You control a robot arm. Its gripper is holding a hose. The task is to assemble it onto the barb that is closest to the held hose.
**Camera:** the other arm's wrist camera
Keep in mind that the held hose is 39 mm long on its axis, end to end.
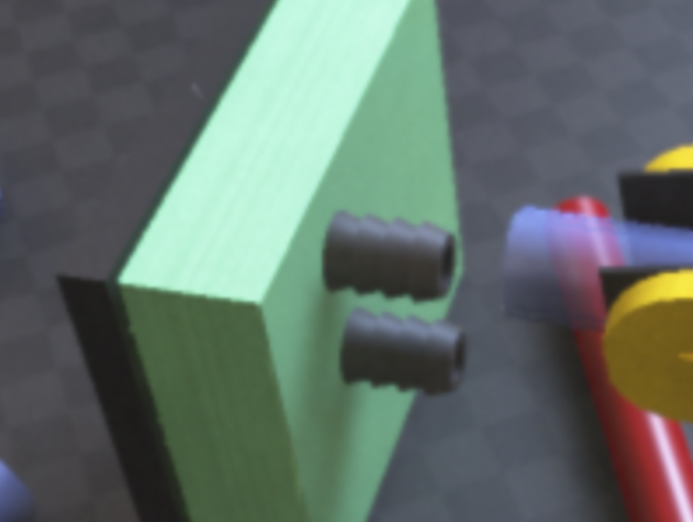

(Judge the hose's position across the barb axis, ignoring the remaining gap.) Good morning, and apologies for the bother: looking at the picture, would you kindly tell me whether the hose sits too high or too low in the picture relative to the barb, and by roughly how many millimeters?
Too high, by 1 mm
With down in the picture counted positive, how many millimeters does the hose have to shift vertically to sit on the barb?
1 mm
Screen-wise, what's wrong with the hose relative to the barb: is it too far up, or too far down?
It's too far up on the screen.
